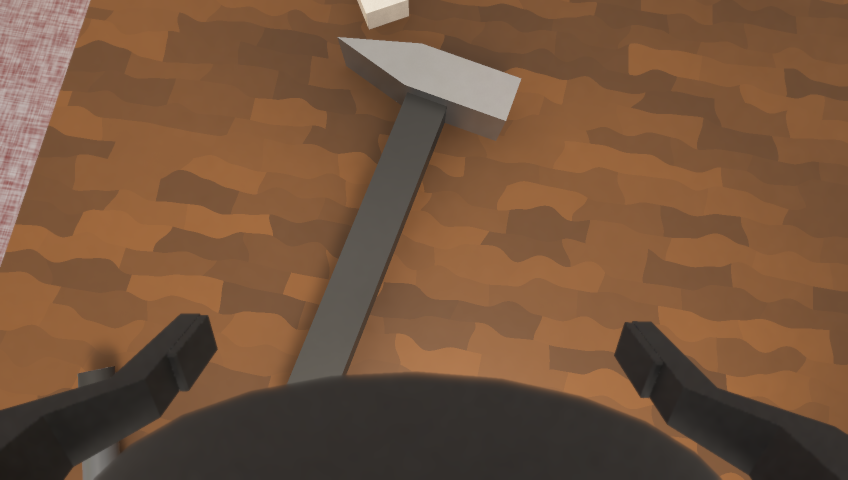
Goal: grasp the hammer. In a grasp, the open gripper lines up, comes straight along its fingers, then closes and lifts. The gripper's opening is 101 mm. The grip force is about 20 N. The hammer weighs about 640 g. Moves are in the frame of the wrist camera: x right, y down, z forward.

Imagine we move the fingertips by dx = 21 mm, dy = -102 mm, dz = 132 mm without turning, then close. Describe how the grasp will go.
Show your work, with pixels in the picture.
Open fingertips: (371, 106) and (539, 110)
Their height above the table: 25 mm
Way in: clear.
The fingers overlap it by 7 mm from their tips.
They meet a corner or a slope.
That's too steep for friction to hold.
Answer: It slips out as the fingers close.

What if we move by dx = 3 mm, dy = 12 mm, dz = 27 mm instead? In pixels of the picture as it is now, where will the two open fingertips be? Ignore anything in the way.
(269, 349) and (582, 354)

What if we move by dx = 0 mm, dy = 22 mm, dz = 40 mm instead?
(276, 366) and (561, 370)

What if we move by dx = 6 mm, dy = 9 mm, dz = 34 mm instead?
(288, 333) and (584, 338)

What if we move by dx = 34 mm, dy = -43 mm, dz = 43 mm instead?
(373, 185) and (650, 191)

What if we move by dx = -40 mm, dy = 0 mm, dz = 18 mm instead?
(109, 317) and (452, 323)

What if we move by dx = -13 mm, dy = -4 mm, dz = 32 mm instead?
(229, 295) and (530, 301)

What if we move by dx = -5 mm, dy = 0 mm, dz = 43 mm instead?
(266, 303) and (545, 308)
